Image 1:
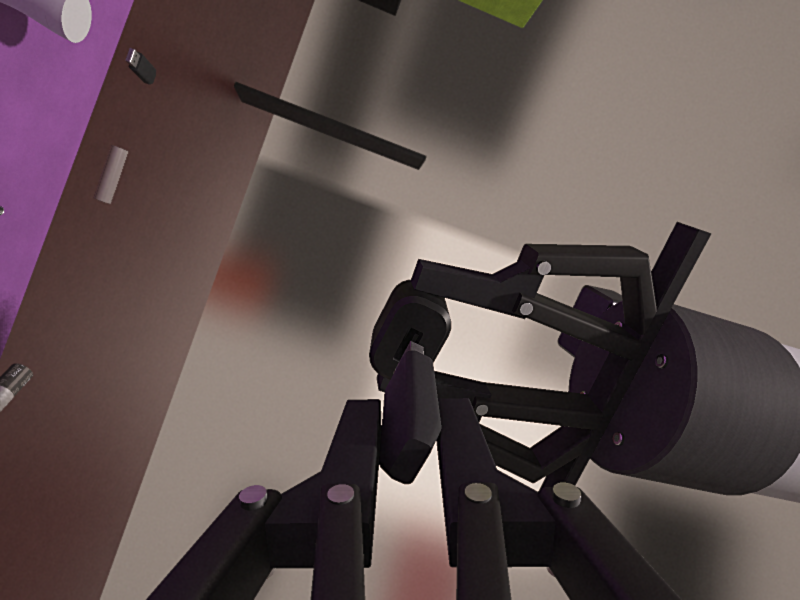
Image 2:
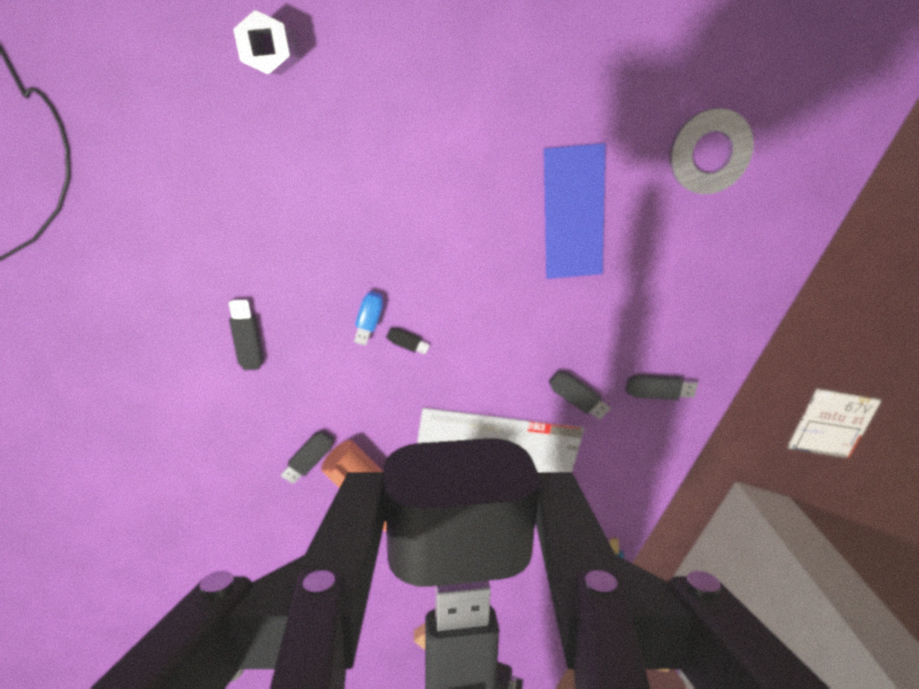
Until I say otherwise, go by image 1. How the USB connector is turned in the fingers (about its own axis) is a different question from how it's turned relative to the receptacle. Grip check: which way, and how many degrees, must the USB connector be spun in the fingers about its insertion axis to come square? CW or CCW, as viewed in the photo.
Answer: CCW 27°

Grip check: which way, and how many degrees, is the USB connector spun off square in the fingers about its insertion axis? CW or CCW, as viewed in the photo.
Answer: CW 27°
